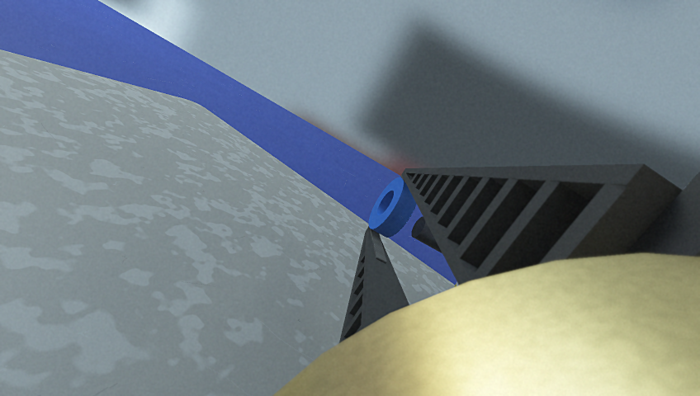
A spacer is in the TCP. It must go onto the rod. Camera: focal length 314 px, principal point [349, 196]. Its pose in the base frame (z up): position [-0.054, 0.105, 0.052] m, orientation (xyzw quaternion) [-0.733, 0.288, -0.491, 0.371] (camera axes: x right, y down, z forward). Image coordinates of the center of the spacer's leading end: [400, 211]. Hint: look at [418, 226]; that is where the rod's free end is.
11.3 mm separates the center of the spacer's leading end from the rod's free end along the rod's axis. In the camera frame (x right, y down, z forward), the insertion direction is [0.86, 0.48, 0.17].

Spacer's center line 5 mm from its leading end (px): [391, 206]
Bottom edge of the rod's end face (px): [412, 237]
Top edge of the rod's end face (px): [424, 216]
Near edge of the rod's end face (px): [422, 229]
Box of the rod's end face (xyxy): [411, 216, 425, 237]
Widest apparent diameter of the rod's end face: 24 px
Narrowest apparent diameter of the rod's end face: 10 px
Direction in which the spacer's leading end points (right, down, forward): [0.84, 0.50, 0.21]
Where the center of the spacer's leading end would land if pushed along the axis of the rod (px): [419, 222]
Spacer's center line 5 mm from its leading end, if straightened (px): [391, 206]
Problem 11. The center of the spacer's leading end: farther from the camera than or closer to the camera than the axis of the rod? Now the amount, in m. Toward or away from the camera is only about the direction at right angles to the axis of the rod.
0.0021 m farther
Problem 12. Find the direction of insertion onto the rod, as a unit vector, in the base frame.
[0.43, -0.90, 0.00]
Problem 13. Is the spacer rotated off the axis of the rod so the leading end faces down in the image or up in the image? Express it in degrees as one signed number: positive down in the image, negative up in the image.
2
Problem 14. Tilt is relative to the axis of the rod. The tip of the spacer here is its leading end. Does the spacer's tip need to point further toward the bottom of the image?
No
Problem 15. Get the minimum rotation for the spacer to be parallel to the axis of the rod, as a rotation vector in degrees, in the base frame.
[-2, -1, -2]
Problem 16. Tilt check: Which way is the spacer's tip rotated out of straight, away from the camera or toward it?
The tip is rotated 2° away from the camera.
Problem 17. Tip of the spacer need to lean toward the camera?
Yes
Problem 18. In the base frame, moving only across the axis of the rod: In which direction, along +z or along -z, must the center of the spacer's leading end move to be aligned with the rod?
-z
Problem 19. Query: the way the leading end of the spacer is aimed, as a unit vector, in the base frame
[0.46, -0.89, -0.04]
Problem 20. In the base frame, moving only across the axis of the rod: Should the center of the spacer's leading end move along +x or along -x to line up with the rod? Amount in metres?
0.0023 m -x
